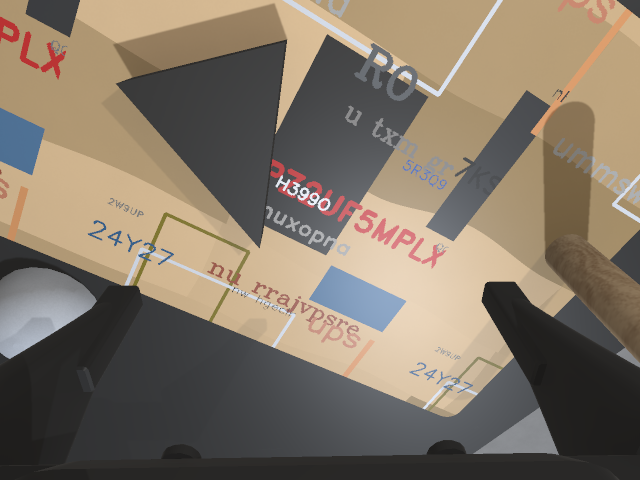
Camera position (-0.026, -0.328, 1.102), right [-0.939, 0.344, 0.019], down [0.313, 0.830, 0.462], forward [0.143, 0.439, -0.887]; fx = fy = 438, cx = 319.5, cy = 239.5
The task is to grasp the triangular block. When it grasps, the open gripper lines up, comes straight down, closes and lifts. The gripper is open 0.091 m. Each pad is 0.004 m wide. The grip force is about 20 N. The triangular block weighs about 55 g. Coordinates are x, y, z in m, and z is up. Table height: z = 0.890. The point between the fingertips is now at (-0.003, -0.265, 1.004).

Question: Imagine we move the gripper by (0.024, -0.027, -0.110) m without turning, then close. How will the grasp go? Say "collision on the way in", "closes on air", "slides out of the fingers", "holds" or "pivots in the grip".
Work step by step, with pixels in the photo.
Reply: Open fingertips: (146, 131) and (340, 130)
Their height above the table: 0.004 m
Way in: clear.
The fingers overlap it by 0.015 m from their tips.
Width at the pads: 0.047 m
Once gripped, the pads press on it about 20° from head-on.
Weight: about 55 g
Center of mass: (225, 128), 0.004 m horizontally from the middle of where it's gripped
The pads can hold that.
Answer: holds
